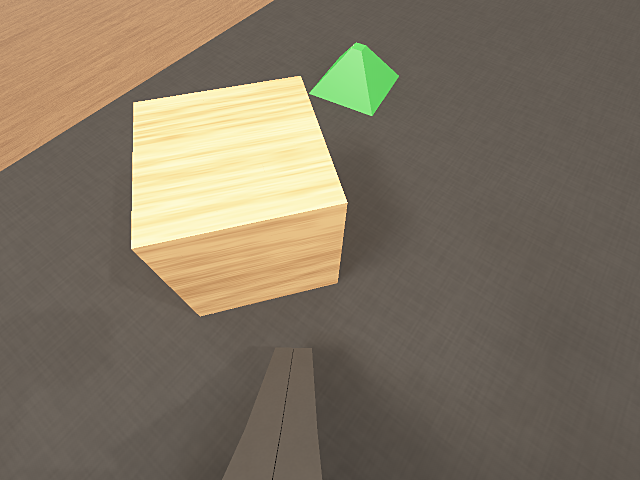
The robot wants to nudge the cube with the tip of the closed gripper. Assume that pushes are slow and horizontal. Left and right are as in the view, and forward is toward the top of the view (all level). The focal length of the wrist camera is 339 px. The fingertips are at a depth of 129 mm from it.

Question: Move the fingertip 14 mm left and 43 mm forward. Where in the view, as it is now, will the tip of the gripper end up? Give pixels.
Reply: (265, 258)

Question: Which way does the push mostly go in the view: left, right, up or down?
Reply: up

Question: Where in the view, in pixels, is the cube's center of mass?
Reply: (247, 203)

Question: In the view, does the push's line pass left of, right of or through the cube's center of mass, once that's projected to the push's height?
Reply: Through it

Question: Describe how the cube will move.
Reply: It slides along with almost no turn.

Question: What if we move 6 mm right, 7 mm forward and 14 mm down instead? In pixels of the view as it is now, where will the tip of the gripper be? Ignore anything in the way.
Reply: (310, 346)

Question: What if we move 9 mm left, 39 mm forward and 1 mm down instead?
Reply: (277, 266)
